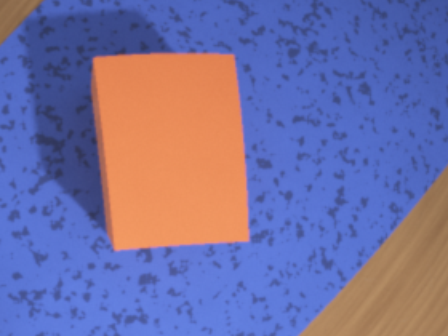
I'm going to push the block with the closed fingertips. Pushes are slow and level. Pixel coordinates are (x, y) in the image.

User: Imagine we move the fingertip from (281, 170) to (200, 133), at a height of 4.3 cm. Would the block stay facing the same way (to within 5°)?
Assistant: No.
